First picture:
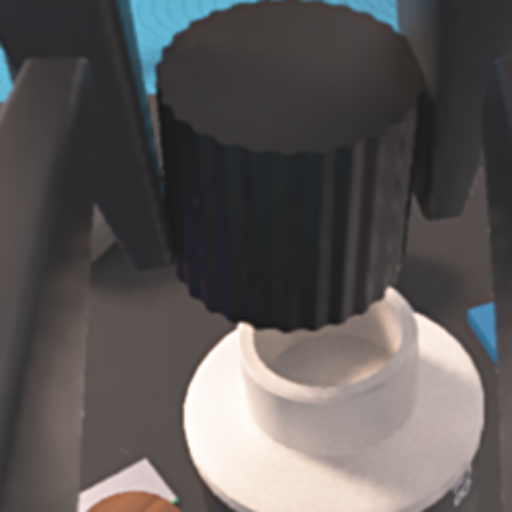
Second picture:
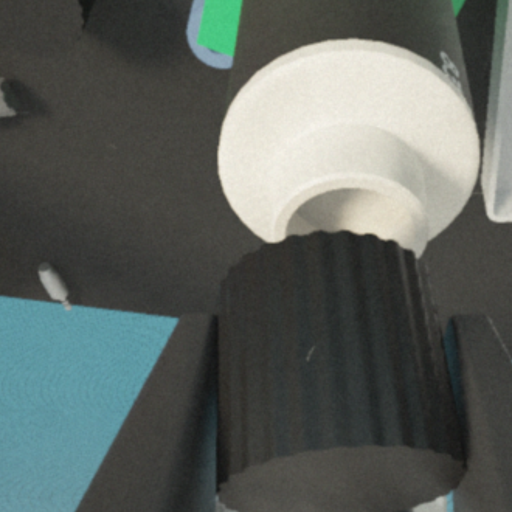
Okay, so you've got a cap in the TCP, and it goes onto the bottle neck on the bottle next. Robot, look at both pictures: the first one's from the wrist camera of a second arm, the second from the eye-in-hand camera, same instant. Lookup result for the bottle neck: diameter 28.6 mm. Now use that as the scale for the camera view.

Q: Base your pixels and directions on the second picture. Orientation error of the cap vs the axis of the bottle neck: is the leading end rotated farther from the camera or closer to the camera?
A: Closer
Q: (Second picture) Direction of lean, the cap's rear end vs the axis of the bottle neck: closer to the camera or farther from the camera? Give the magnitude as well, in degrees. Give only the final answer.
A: Farther, 5°
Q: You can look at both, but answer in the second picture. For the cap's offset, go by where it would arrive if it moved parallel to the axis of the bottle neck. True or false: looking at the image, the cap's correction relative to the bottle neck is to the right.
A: True
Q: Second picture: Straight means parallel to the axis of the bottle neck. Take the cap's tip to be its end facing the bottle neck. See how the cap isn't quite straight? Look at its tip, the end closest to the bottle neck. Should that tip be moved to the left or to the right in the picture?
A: Right
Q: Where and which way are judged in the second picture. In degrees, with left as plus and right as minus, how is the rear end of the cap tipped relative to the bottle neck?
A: -5°
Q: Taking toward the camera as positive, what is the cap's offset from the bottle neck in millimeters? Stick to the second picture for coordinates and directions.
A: 3.0 mm
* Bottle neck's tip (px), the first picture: (327, 331)
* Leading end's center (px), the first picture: (287, 243)
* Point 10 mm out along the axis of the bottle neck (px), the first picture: (322, 284)
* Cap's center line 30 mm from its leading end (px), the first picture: (289, 77)
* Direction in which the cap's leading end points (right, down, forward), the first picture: [-0.01, 0.76, 0.64]
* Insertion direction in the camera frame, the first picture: [0.09, 0.81, 0.58]
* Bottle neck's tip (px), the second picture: (349, 238)
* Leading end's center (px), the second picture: (325, 300)
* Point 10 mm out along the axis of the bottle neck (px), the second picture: (350, 281)
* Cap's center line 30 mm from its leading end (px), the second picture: (342, 479)
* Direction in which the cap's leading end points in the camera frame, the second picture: [-0.08, -0.89, 0.45]
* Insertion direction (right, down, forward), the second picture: [0.00, -0.85, 0.53]
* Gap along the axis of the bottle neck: 0.0166 m
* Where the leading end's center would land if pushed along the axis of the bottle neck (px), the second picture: (326, 226)
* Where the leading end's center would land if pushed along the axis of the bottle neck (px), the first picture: (297, 323)
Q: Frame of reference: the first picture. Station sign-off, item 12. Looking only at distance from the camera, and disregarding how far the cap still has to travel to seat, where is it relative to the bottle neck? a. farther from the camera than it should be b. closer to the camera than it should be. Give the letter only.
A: a
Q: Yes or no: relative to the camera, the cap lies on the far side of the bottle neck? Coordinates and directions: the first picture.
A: Yes
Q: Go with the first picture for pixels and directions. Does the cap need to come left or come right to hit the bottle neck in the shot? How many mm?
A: Right, 4.5 mm
